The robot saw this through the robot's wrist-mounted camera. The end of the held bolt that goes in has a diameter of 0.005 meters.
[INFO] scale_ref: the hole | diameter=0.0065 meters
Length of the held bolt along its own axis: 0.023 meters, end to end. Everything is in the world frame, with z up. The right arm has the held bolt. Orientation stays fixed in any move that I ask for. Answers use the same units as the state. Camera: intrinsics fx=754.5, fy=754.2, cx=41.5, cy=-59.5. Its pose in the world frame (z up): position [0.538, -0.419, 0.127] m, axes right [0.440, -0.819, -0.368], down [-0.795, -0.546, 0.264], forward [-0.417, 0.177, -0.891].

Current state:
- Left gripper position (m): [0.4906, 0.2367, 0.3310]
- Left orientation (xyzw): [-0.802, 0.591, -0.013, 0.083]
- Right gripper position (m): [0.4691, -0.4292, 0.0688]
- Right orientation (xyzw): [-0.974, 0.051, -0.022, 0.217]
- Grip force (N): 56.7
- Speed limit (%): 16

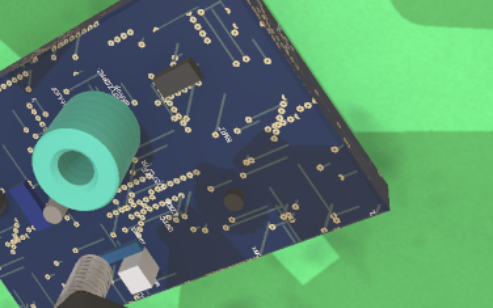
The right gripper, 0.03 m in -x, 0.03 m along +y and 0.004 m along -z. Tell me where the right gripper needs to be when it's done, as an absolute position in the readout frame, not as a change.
[0.4391, -0.3992, 0.0648]
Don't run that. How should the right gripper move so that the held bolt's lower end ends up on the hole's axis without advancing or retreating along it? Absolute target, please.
[0.4588, -0.4209, 0.0688]
